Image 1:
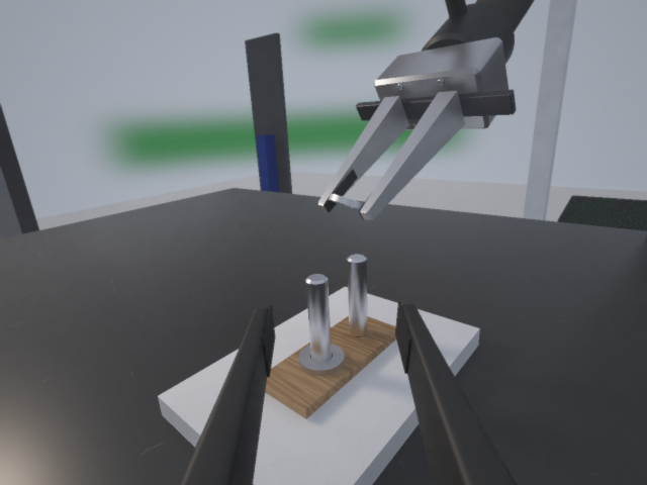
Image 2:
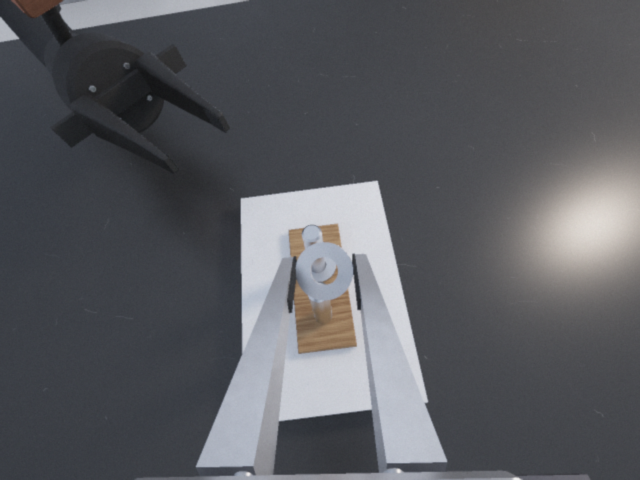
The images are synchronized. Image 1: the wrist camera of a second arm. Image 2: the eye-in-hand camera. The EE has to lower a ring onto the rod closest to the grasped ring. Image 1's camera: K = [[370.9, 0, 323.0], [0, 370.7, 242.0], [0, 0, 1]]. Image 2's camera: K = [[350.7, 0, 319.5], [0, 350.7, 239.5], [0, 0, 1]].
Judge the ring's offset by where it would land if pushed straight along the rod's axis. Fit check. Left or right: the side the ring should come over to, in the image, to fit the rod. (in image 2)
Left
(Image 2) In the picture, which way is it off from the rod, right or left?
right
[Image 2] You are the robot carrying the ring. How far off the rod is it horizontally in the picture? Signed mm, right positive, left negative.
+5.7 mm
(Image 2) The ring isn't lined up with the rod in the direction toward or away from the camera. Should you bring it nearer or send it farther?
Farther
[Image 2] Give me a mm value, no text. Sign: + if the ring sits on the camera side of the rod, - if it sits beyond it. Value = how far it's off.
1.5
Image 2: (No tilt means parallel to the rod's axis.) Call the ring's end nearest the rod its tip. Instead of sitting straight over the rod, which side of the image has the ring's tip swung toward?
Right
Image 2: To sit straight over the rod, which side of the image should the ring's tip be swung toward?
Left
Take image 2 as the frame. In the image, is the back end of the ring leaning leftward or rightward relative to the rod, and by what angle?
Leftward, 8°
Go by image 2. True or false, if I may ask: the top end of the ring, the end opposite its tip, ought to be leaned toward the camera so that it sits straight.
False
